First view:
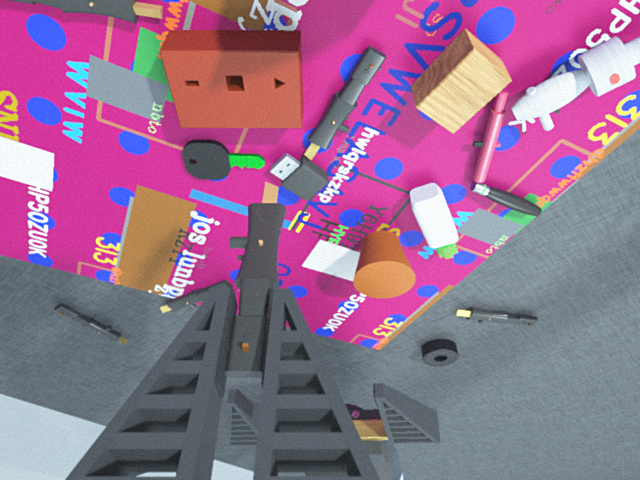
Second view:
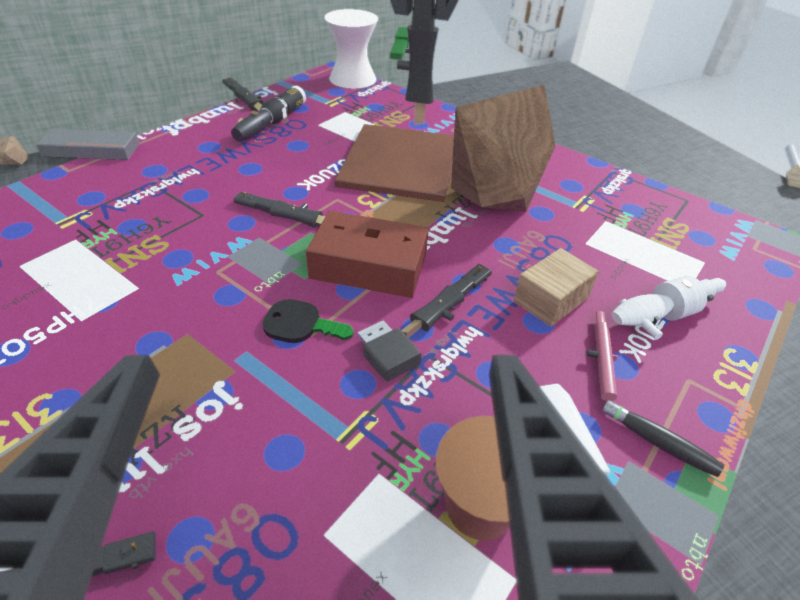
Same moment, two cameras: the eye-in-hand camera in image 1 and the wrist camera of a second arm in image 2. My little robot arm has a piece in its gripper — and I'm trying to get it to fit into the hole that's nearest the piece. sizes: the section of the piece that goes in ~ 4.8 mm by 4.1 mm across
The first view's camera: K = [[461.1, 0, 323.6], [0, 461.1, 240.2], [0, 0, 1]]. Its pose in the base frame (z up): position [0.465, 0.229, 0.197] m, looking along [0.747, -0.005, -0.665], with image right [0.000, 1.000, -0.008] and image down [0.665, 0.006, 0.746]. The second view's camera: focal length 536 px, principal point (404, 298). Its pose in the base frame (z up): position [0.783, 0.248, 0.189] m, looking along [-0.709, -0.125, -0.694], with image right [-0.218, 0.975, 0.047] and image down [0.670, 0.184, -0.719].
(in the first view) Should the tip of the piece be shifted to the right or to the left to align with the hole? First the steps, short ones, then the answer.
Leading end at (270, 186), hole at (278, 83)
Gap along the axis ≈ 64.2 mm
Pushed straight in, it lands at (283, 85)
Its miss has a component of 5.3 px to the right
Scale that way ≈ 2.4 px/mm
Offset = 5.3 / 2.4 = 2.2 mm
=> Left
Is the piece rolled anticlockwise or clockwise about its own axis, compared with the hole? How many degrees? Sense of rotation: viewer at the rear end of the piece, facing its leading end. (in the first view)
0°
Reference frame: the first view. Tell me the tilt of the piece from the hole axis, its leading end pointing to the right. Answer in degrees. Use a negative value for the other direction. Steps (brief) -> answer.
Leading end at (270, 186)
50 mm back along its center line: (252, 320)
If it were straight, that would be at (253, 316)
The difference has a component of 1.0 px to the left
At about 3.9 px/mm, that's 1.0 / 3.9 = 0.3 mm
Its rear end leans asin(0.3 / 50) = 0° that way
=> 0
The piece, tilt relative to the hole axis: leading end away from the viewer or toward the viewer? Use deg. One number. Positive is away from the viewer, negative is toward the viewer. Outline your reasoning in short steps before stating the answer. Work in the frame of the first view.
If it were straight, the piece would be seen about 42° from end-on
It's seen about 44° from end-on
Its rear end leans 44 - 42 = 2° away from the viewer, so its leading end points toward the viewer
=> -2
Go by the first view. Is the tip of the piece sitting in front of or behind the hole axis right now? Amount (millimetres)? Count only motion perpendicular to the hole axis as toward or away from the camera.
0.3 mm behind
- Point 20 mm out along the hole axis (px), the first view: (274, 110)
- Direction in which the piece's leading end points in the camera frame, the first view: [0.02, -0.77, 0.64]
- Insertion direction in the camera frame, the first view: [0.01, -0.75, 0.67]
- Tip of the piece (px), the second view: (418, 122)
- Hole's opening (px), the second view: (406, 239)
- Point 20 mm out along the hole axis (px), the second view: (408, 206)
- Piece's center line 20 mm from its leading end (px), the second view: (420, 76)
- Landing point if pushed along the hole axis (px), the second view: (410, 240)
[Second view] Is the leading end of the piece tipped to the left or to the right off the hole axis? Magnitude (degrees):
1° right
